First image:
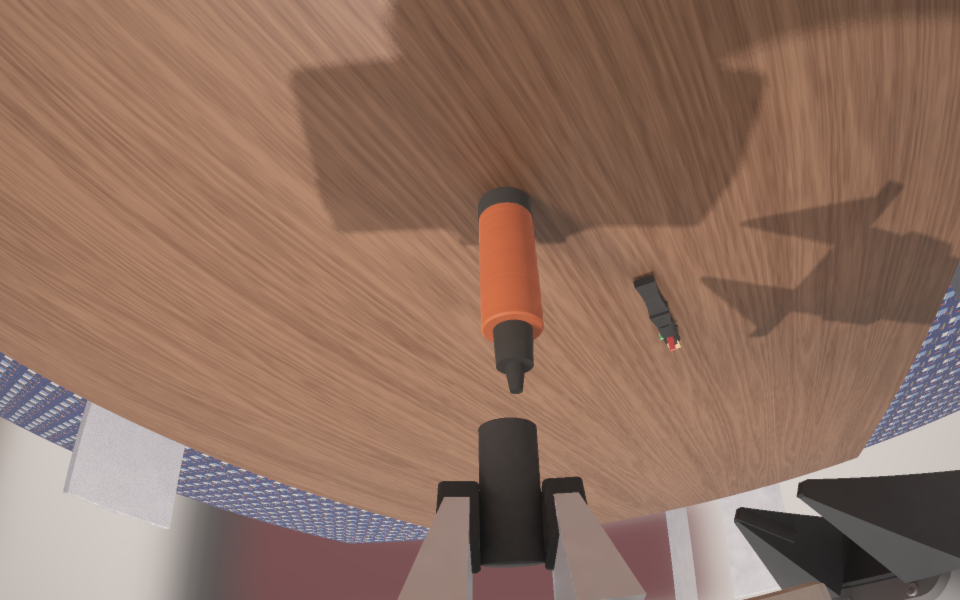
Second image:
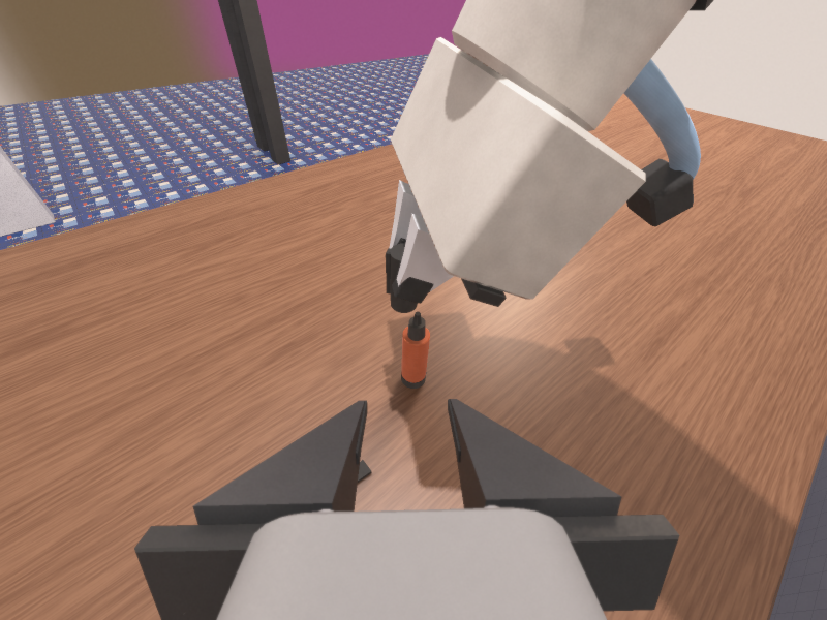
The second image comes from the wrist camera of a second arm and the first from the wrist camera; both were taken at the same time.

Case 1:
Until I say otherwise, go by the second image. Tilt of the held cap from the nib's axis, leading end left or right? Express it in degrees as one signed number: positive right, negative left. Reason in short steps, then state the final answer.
Leading end at (403,303)
10 mm back along its center line: (404,292)
If it were straight, that would be at (404,292)
The difference has a component of 0.0 px left
At about 1.61 px/mm, that's 0.0 / 1.61 = 0.0 mm
Its tail end leans asin(0.0 / 10) = 0° that way
Final answer: 0
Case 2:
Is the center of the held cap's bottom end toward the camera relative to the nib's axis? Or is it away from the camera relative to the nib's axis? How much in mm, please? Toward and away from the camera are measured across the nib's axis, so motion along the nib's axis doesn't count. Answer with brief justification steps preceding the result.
The second image: leading end at (403,303), nib at (417,313)
The first image: leading end at (507,428), nib at (516,391)
Let g be the gap along the axis, d the offset away from the second image's camera, and s the offset to the right in the second image
s ≈ -9.3 mm
In the second image it looks 5.6 mm out along the axis: 0.7 g + 0.72 d + 0.02 s = 5.6
In the first image it looks 10.7 mm out along the axis: 0.91 g - 0.12 d - 0.4 s = 10.7
Solving: g = 7.7 mm, d = 0.5 mm
Final answer: Away, 0.5 mm
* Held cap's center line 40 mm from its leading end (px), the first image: (512,563)
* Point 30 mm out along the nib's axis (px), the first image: (521,493)
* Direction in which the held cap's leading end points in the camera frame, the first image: [-0.02, -0.81, 0.58]
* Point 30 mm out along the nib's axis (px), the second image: (420,278)
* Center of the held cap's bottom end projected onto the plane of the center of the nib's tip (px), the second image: (403,312)
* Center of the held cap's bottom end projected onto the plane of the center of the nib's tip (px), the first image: (506,404)
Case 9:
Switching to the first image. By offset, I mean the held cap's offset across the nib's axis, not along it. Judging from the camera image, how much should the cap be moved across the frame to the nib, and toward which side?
3.1 mm toward the right
